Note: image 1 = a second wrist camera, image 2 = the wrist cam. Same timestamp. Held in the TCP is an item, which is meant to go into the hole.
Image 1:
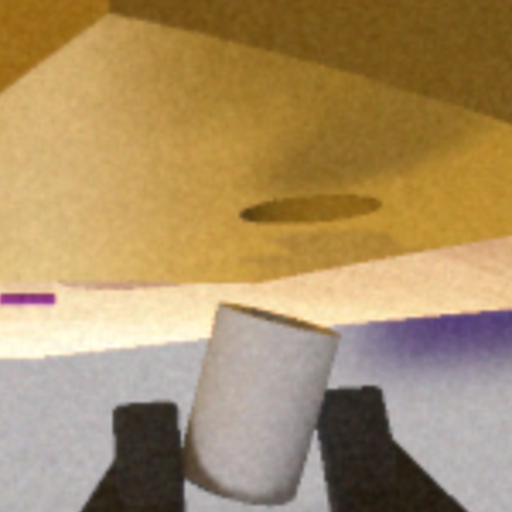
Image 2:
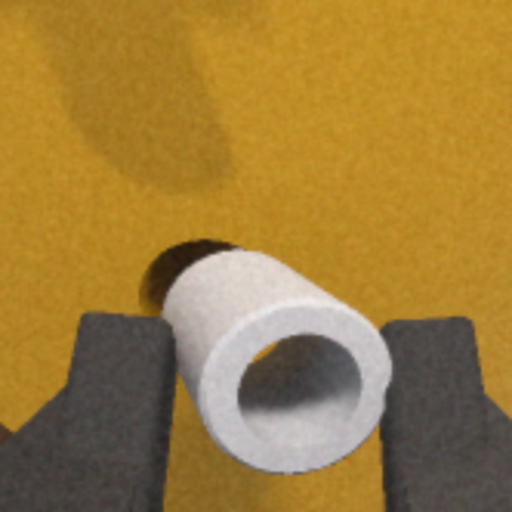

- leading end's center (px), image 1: (279, 318)
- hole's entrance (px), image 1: (310, 210)
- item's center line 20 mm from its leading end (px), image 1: (240, 465)
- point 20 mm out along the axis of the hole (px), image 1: (323, 370)
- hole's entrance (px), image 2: (210, 304)
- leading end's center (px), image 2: (237, 321)
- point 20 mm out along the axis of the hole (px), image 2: (187, 385)
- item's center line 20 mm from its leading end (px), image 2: (291, 382)
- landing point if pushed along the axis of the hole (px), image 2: (246, 275)
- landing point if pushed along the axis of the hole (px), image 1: (271, 218)

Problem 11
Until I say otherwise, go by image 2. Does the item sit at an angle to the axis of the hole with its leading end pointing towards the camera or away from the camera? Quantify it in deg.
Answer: away, 15 deg

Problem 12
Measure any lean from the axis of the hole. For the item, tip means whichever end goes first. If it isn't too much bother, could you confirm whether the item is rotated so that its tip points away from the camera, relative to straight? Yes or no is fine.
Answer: Yes

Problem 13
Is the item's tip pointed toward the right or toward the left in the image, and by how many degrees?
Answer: Toward the left, 15°

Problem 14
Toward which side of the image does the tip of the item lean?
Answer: Left

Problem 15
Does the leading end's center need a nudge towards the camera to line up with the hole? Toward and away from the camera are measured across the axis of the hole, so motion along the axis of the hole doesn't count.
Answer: no

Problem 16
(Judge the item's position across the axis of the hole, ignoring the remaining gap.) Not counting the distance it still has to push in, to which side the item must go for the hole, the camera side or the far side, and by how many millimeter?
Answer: To the far side, 5.2 mm.
